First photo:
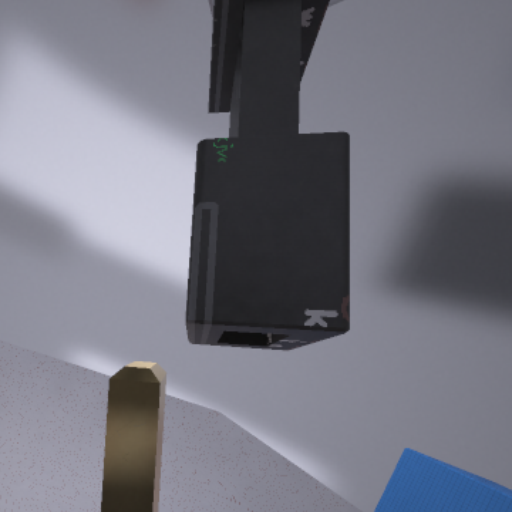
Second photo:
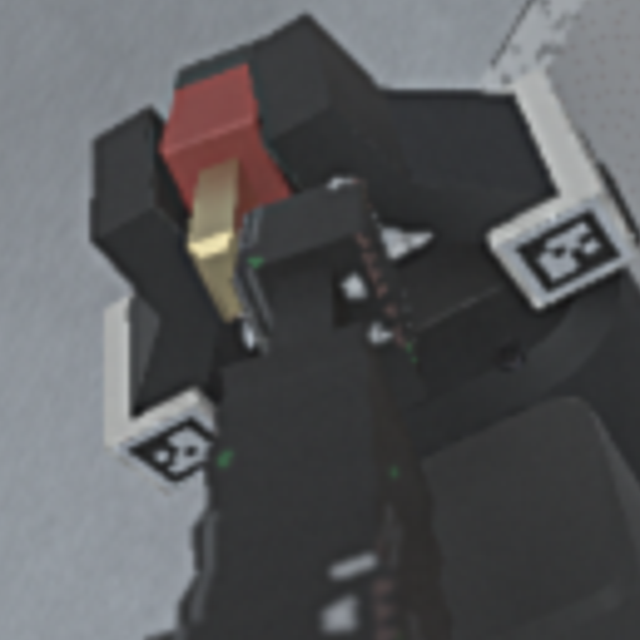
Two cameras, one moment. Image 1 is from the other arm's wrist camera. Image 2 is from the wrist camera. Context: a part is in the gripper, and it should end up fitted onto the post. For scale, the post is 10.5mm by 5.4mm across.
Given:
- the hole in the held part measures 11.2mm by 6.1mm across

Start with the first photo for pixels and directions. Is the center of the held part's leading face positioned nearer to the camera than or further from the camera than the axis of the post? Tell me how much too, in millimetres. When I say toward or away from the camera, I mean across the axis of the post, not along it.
0.6 mm nearer
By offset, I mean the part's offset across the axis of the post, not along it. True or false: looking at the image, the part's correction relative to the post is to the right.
False
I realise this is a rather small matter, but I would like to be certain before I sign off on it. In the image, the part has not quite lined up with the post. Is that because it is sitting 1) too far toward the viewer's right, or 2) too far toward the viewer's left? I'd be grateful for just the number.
1
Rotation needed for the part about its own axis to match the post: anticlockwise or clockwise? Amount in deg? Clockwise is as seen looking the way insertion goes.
1 deg anticlockwise
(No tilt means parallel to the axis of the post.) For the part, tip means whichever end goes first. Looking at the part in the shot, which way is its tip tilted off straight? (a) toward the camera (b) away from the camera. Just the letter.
a
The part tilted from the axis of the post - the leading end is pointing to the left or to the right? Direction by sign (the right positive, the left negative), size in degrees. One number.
0
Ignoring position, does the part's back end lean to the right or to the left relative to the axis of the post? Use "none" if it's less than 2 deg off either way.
none
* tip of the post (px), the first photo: (142, 364)
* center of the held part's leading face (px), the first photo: (248, 339)
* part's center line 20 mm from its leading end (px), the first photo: (255, 172)
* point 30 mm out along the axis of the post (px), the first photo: (157, 115)
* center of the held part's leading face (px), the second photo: (329, 268)
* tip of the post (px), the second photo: (228, 282)
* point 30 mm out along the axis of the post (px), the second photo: (214, 448)
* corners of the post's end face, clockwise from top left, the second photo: (202, 257), (225, 248), (253, 306), (230, 314)
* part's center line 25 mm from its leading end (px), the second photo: (330, 375)
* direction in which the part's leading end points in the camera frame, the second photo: [-0.03, -0.29, 0.96]
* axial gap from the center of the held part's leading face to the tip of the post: 3.7 mm
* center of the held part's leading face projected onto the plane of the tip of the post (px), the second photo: (328, 252)
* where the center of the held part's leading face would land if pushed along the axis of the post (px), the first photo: (246, 373)
